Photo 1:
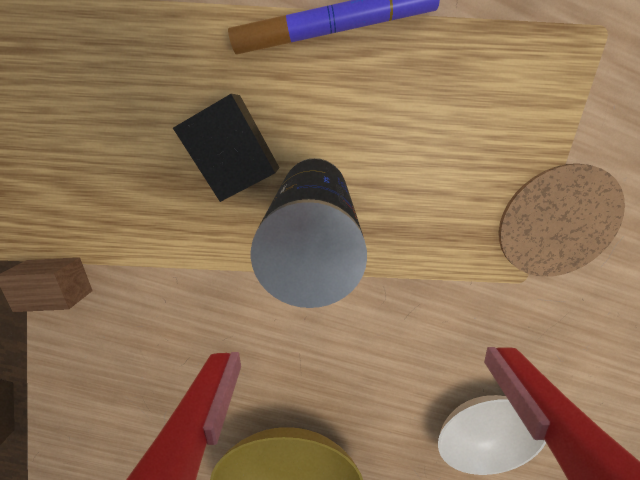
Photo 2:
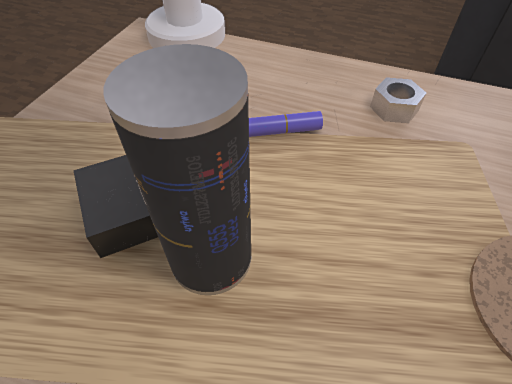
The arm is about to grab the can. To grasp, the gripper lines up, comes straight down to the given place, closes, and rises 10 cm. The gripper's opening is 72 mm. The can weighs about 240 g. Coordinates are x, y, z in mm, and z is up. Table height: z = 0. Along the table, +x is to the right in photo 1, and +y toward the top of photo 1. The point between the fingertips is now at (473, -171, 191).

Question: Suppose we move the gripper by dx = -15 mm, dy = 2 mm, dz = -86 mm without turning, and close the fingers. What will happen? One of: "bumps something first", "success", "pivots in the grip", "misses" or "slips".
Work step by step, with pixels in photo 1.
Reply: Open fingertips: (249, 241) and (382, 238)
Their height above the table: 105 mm
Way in: clear.
The fingers overlap it by 29 mm from their tips.
Width at the pads: 52 mm
Once gripped, the pads press on it head-on.
Weight: about 240 g
Center of mass: (312, 214), 3 mm horizontally from the middle of where it's gripped
The pads can hold that.
Answer: success

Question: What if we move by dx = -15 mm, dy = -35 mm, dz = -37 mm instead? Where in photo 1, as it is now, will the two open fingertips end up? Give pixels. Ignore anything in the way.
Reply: (235, 360) and (396, 357)

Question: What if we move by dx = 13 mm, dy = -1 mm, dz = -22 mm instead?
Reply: (290, 316) and (490, 312)
